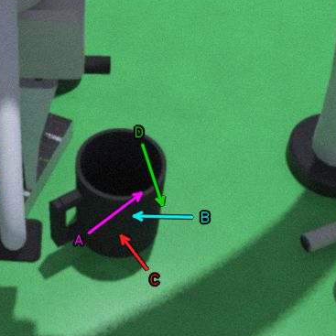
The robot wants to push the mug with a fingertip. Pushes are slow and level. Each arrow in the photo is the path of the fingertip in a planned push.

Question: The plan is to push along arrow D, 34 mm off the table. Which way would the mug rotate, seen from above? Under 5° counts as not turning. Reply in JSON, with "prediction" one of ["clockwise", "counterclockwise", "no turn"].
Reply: {"prediction": "clockwise"}
